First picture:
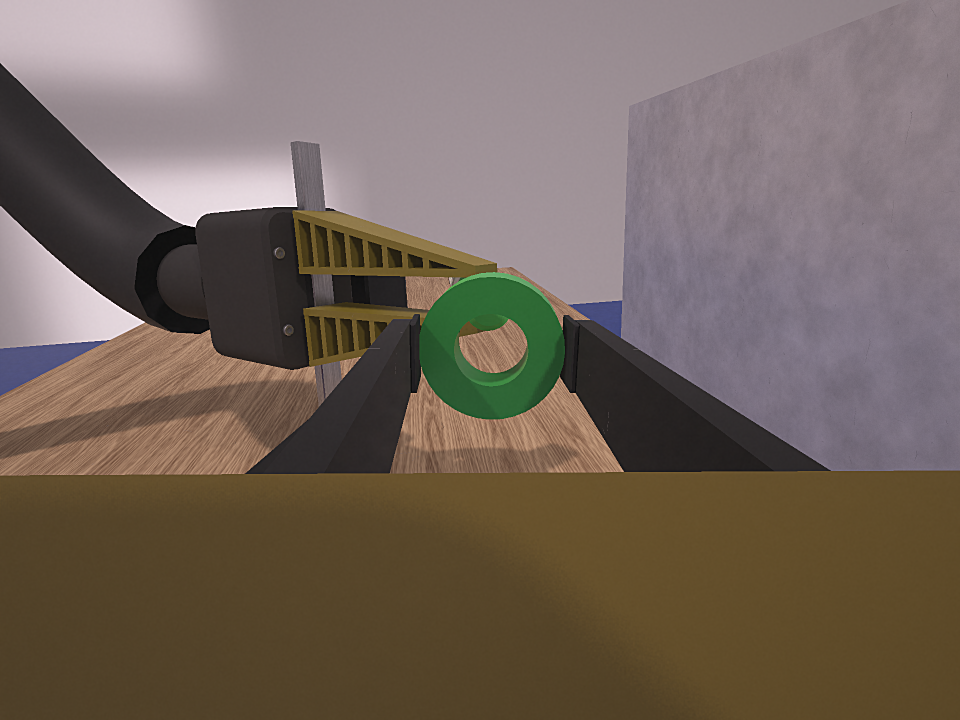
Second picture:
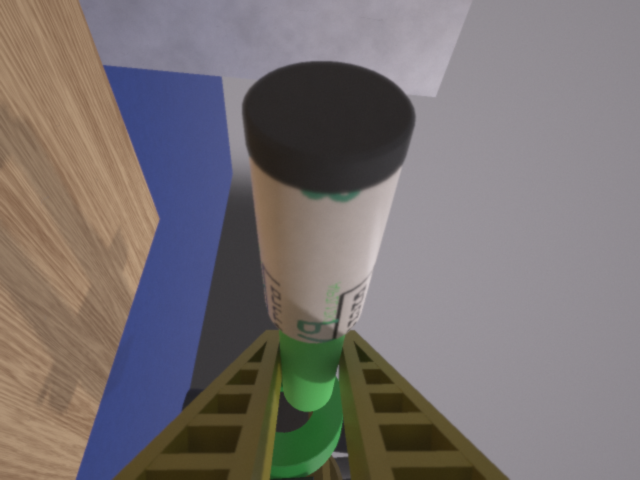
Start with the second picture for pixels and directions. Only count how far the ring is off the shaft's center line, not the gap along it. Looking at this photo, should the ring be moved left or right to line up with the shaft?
It should be moved right.
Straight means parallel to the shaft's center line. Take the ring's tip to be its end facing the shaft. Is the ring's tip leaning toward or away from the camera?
It's leaning away from the camera.
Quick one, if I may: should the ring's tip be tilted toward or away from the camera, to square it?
Toward
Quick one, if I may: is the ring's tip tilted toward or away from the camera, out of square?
Away
